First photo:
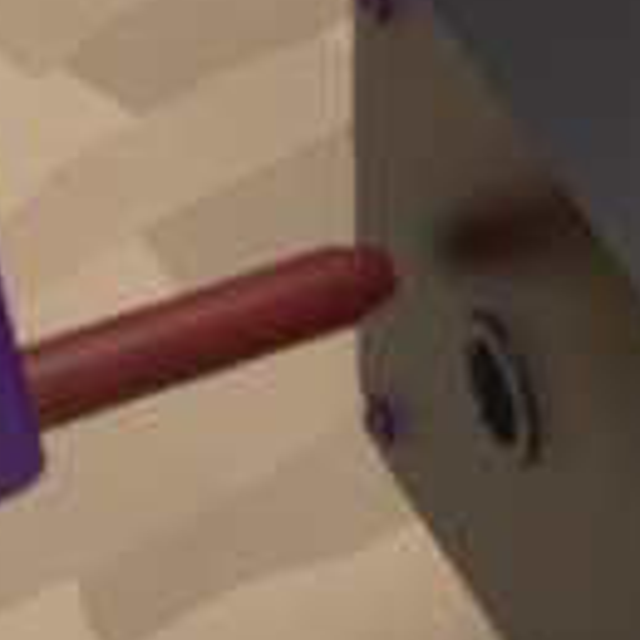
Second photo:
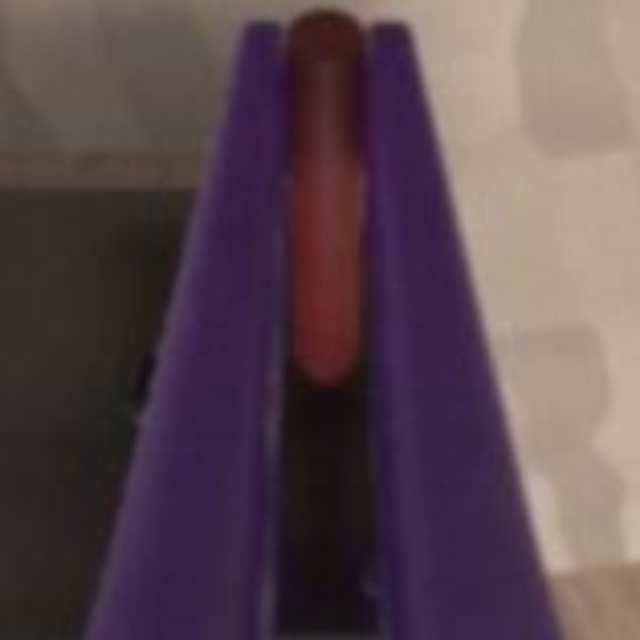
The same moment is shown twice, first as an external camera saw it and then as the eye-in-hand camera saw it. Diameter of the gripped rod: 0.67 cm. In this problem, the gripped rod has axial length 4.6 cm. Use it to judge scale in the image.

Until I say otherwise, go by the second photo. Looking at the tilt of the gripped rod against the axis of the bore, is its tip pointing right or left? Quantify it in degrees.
0°

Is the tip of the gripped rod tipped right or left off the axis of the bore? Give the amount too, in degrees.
0°

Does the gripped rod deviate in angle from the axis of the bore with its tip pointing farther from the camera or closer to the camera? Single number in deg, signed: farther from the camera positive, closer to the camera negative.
0

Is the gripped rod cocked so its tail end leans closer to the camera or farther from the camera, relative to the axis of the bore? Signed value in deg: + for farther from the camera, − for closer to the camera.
0
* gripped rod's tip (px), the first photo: (387, 270)
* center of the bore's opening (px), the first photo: (491, 392)
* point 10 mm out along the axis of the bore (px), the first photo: (369, 434)
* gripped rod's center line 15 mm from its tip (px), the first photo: (206, 331)
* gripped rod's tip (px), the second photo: (326, 368)
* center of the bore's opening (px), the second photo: (175, 376)
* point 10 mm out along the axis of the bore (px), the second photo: (168, 317)
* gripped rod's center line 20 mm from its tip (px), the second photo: (326, 241)
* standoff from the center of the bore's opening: 1.2 mm
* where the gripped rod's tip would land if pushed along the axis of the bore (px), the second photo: (326, 375)
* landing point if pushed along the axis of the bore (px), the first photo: (401, 265)
